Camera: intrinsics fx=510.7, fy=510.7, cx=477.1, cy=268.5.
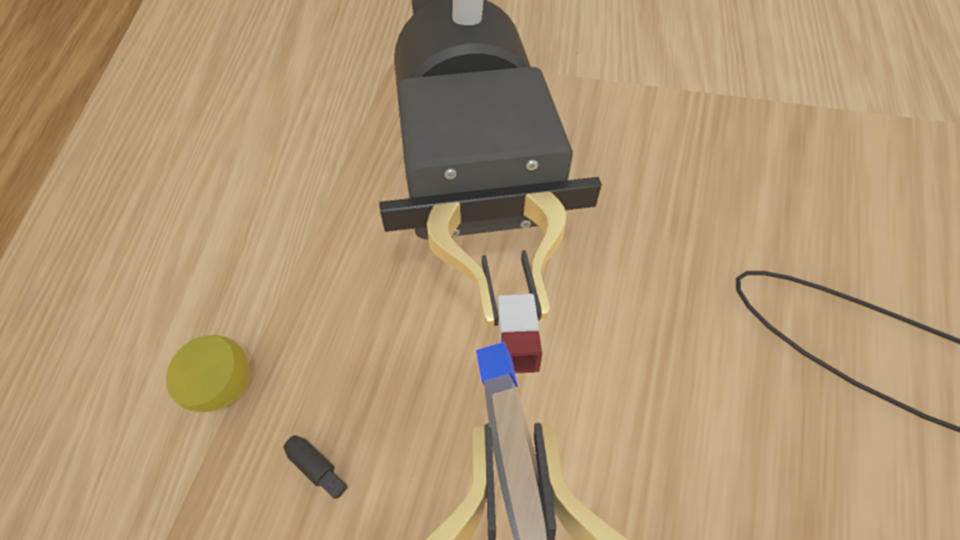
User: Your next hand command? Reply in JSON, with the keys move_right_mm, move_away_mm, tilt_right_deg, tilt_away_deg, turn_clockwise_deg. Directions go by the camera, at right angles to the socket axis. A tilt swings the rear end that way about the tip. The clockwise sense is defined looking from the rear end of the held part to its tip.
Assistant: {"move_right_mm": 8.9, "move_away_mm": 22.8, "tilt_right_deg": -7, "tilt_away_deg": -1, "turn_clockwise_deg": 16}

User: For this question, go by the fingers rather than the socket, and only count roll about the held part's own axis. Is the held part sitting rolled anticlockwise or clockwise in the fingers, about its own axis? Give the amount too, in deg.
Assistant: Anticlockwise, 16°
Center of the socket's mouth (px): (521,363)
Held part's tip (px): (493,352)
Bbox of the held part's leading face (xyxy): [476, 341, 509, 363]
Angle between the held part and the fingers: 18°
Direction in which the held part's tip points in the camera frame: [-0.16, -0.73, 0.66]
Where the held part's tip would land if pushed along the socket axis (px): (491,328)
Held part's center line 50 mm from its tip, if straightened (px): (507,529)
